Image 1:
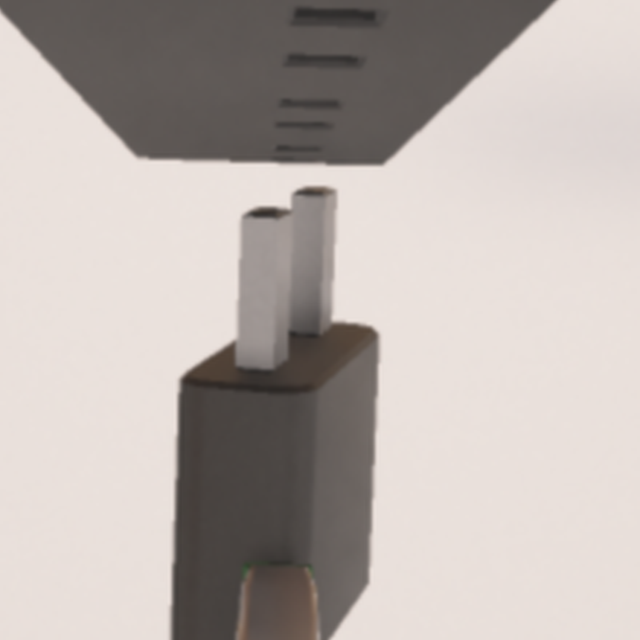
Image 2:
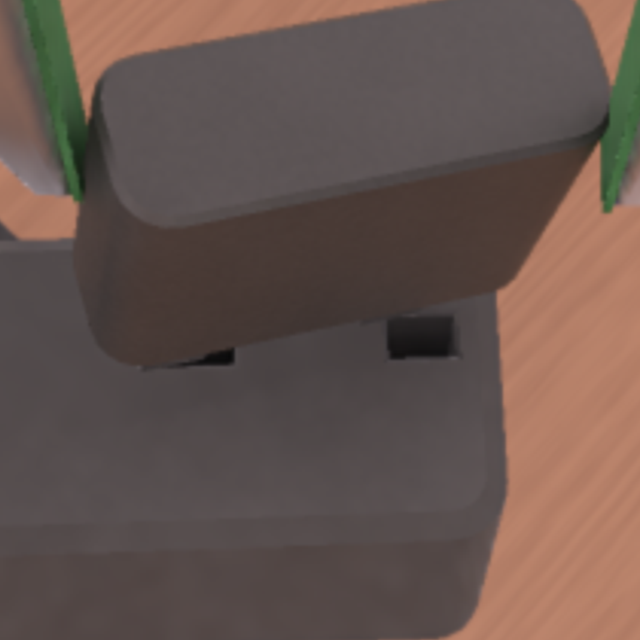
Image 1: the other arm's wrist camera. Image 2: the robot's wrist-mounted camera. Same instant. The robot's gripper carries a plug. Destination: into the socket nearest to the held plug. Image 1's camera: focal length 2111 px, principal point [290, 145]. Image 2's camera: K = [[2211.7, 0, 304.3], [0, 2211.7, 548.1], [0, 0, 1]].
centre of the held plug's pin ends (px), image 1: [292, 198]
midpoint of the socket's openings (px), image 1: [295, 155]
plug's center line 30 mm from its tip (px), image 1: [281, 470]
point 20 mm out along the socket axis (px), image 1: [290, 337]
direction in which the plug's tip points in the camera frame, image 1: [0.04, -1.00, -0.09]
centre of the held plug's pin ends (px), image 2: [276, 324]
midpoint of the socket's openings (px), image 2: [310, 339]
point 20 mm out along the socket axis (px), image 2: [309, 257]
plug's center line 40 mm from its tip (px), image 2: [344, 139]
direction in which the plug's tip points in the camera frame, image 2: [-0.15, 0.27, 0.95]
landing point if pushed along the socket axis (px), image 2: [277, 343]
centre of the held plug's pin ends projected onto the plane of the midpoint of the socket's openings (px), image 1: [293, 153]

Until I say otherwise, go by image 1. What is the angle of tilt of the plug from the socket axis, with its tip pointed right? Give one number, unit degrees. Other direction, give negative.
+1

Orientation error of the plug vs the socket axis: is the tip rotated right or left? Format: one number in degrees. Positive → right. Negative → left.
+1

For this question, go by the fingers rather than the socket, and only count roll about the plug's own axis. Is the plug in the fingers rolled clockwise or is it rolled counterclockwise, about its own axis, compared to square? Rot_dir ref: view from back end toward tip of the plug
counterclockwise

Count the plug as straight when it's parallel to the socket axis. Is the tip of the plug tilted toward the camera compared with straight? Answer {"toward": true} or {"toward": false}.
{"toward": true}

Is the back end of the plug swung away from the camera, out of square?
Yes

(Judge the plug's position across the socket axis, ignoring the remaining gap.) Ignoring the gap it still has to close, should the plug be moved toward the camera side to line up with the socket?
No

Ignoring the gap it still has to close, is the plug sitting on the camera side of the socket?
Yes

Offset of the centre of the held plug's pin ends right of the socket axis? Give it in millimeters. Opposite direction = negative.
-0.3

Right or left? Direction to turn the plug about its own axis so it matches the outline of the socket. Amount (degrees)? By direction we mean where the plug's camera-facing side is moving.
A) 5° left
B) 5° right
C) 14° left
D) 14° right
D

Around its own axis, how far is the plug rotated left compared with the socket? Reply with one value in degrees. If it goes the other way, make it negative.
+14

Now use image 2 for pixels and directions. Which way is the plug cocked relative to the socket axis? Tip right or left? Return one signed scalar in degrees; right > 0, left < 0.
-9

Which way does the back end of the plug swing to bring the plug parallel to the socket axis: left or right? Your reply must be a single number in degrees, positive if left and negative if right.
+9
